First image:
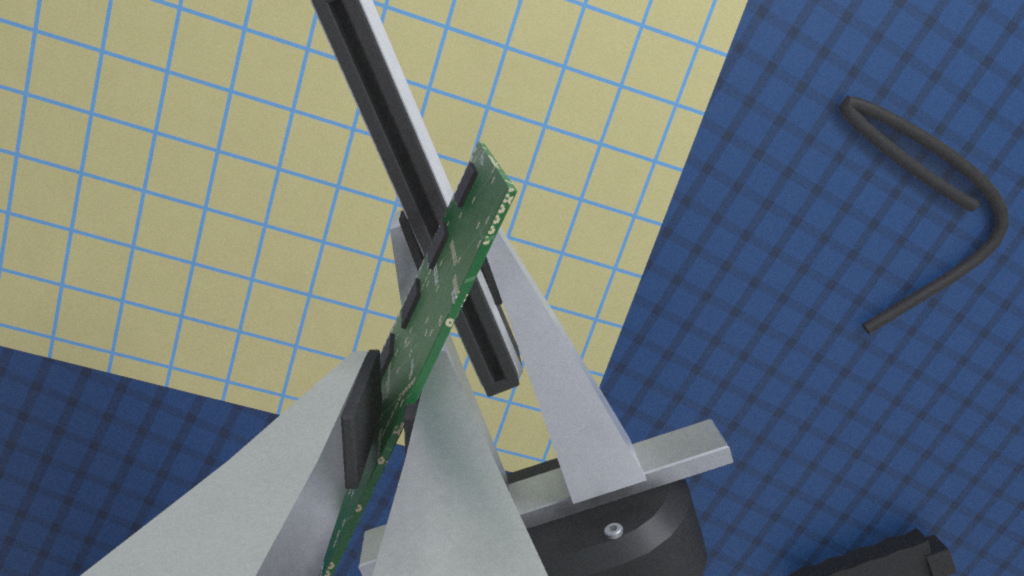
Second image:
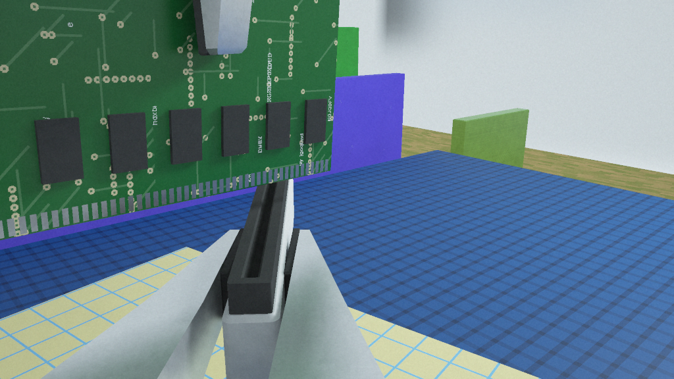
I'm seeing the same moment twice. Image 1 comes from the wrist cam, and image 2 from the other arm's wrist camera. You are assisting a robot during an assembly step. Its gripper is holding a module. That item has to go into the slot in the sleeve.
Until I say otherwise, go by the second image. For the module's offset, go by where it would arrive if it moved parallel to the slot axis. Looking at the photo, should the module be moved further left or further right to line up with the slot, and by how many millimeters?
Further right, 20.3 mm

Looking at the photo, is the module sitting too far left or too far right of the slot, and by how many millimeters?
Too far left, 20.3 mm

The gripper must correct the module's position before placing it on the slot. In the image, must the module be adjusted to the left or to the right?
To the right

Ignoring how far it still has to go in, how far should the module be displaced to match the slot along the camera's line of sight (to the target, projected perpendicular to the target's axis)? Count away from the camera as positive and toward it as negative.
+20.4 mm

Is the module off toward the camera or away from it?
toward

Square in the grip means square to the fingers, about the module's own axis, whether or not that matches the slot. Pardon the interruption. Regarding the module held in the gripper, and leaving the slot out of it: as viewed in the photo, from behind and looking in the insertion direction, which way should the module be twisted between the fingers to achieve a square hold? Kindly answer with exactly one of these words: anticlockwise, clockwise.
anticlockwise

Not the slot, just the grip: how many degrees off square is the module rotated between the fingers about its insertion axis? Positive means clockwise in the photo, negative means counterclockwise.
26°

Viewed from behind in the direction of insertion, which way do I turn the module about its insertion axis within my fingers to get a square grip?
Anticlockwise

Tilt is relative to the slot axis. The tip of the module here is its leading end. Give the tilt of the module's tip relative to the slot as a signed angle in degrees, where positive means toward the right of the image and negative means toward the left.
-3°

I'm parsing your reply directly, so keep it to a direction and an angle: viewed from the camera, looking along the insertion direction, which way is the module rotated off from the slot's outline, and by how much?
clockwise 47°
